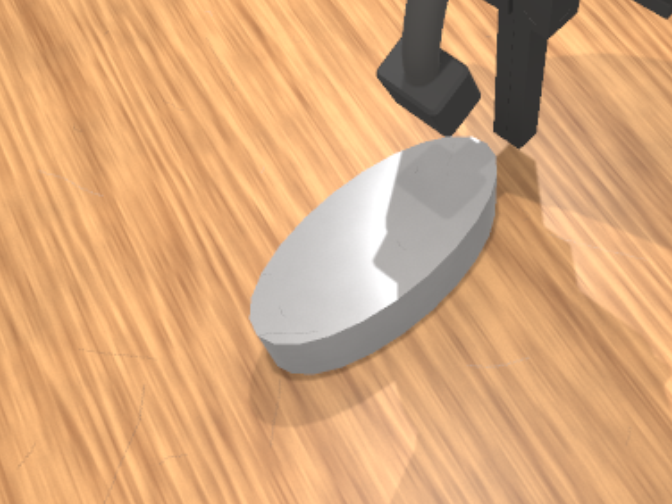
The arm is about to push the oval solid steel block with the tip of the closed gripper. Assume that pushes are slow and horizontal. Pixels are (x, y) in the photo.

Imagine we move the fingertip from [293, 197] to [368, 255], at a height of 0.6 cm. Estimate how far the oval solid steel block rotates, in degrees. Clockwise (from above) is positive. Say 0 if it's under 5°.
0
